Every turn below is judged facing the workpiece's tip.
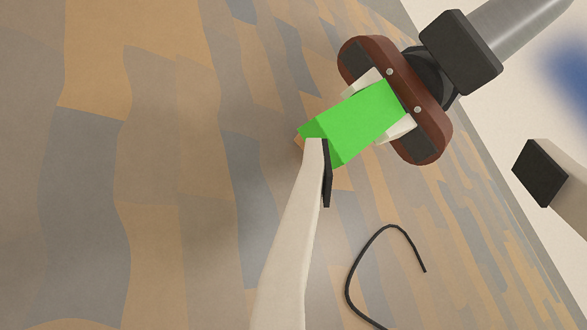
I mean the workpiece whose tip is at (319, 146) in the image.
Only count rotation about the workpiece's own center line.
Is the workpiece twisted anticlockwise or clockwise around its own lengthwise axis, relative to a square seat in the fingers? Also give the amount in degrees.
6° clockwise

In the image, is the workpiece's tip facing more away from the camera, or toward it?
toward
